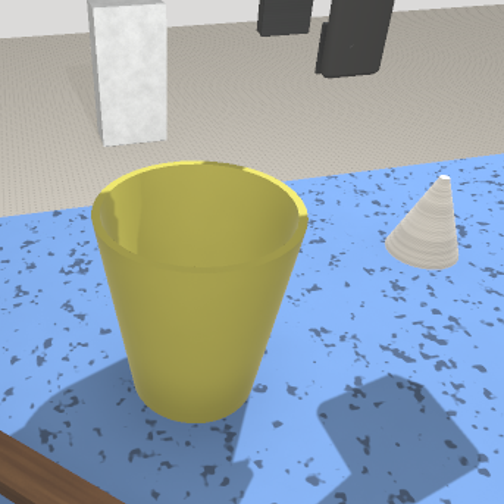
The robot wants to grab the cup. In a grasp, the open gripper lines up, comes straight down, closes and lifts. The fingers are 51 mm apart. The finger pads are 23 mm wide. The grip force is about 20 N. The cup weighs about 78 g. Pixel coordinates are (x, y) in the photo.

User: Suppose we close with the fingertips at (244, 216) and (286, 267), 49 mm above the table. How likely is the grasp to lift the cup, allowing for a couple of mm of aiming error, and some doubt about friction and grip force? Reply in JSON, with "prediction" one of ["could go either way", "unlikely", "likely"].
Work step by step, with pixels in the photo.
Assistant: Way in: a finger hits the cup at (280, 183).
Answer: {"prediction": "unlikely"}
